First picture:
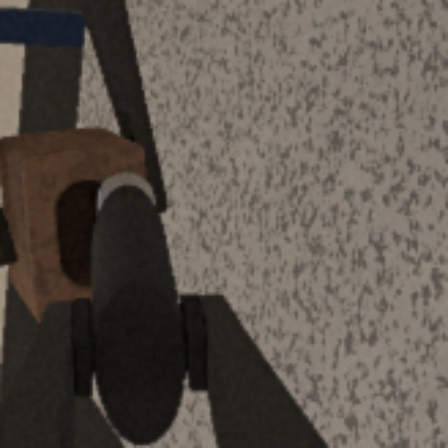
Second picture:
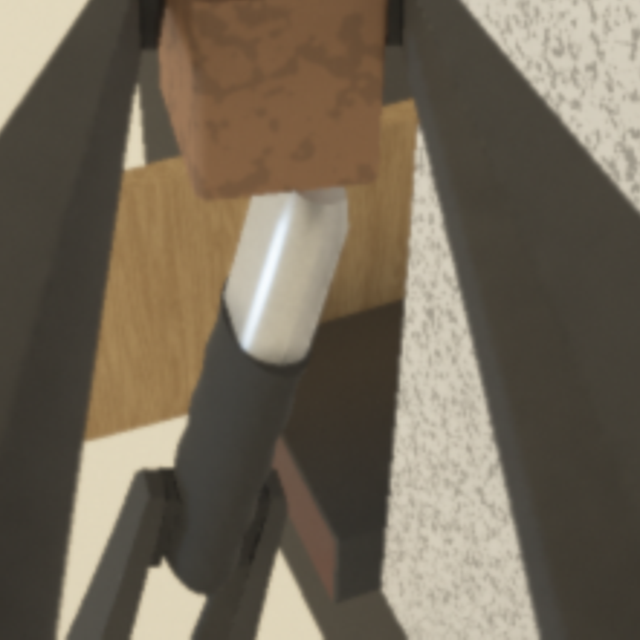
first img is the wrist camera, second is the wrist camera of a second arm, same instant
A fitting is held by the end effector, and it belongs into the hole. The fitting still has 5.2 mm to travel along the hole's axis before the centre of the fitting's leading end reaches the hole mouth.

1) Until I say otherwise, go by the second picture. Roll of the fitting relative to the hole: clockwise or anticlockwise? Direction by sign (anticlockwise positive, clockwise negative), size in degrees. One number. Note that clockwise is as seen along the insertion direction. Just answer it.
-1
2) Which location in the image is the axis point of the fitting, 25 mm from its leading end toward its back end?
(265, 320)
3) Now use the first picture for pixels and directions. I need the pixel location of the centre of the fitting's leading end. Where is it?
(126, 217)
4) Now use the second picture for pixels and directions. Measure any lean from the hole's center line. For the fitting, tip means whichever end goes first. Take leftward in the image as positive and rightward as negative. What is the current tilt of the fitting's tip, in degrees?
-13°
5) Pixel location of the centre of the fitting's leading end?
(311, 173)
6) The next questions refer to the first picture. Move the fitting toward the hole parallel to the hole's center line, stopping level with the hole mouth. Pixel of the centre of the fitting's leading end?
(119, 212)
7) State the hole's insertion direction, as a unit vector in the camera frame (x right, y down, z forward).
[-0.17, -0.27, 0.95]
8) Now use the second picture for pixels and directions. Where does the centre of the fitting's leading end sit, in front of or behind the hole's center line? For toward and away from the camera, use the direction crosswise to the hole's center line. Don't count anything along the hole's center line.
In front
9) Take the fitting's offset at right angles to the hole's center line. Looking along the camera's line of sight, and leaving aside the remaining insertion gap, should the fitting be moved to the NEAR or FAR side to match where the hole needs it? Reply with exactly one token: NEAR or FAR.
FAR
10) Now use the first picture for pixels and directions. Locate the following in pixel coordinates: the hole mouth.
(90, 234)
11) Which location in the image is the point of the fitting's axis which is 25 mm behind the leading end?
(130, 256)
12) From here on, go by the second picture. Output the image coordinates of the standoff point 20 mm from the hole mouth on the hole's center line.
(261, 256)
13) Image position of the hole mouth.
(262, 130)
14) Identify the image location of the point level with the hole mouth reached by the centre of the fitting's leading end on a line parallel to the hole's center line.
(312, 139)
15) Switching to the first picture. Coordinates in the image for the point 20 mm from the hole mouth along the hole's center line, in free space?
(115, 257)
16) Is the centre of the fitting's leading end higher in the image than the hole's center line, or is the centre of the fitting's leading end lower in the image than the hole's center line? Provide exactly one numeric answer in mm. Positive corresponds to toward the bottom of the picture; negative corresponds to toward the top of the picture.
-4
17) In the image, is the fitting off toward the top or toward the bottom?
Top
